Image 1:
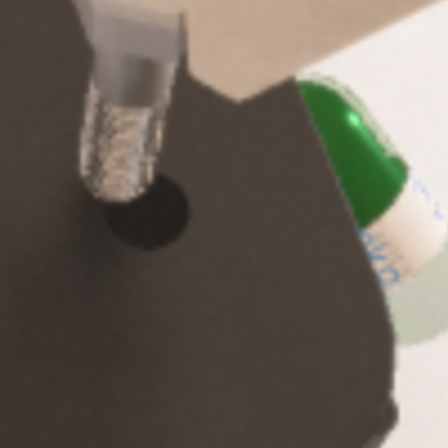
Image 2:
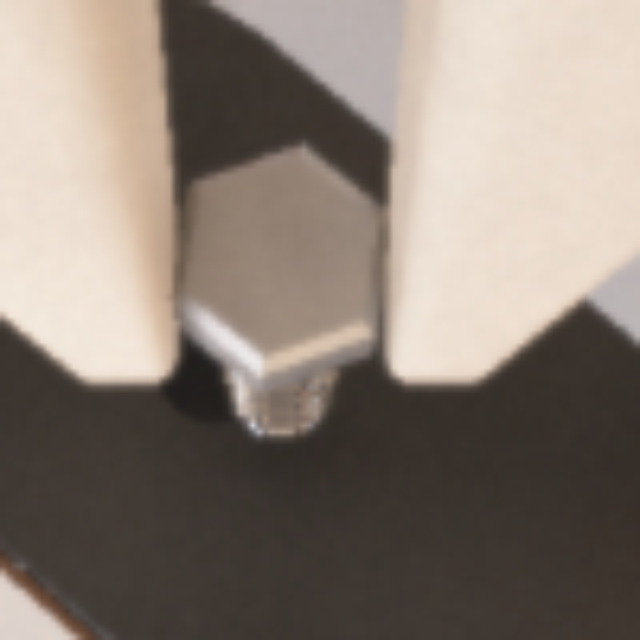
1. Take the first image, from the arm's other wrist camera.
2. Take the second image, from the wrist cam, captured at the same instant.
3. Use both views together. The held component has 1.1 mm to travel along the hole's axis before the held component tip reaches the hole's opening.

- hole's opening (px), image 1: (147, 210)
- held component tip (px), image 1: (115, 168)
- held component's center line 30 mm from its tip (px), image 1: (141, 21)
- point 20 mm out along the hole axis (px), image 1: (166, 120)
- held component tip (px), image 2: (281, 386)
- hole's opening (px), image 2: (215, 366)
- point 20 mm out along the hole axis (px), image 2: (207, 309)
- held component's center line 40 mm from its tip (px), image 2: (281, 259)
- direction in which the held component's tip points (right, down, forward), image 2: [0.00, 0.24, 0.97]
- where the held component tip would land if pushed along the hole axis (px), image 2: (281, 388)
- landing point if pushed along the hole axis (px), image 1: (114, 173)
